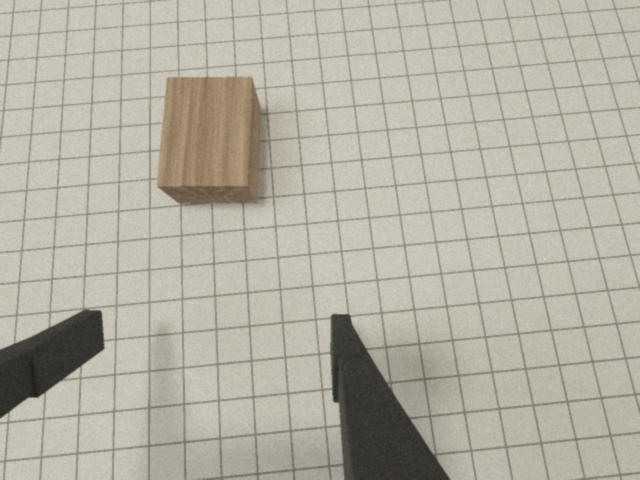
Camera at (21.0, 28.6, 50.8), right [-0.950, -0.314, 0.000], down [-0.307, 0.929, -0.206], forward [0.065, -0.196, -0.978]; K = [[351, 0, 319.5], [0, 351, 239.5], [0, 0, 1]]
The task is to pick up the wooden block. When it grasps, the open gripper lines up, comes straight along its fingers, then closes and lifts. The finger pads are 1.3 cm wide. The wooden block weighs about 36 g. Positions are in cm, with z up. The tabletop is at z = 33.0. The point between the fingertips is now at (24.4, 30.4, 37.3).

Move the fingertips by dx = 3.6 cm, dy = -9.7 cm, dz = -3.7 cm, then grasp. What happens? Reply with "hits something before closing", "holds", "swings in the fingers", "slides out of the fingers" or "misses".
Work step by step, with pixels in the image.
Open fingertips: (164, 127) and (320, 129)
Their height above the table: 0.6 cm
Way in: clear.
The fingers overlap it by 2.3 cm from their tips.
Width at the pads: 4.2 cm
Once gripped, the pads press on it head-on.
Weight: about 36 g
Center of mass: (213, 142)
The pads can hold that.
Answer: holds

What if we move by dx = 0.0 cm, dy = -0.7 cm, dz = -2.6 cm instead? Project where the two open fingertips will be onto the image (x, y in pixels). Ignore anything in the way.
(146, 311) and (333, 314)

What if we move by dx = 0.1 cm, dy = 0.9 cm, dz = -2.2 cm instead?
(124, 346) and (320, 349)

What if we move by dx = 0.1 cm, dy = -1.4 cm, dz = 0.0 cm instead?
(117, 294) and (339, 297)

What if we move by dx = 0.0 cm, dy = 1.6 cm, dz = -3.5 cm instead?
(135, 361) and (317, 364)

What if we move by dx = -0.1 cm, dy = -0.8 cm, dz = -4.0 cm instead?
(162, 310) and (334, 313)

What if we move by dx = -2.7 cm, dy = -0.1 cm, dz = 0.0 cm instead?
(173, 351) and (402, 355)
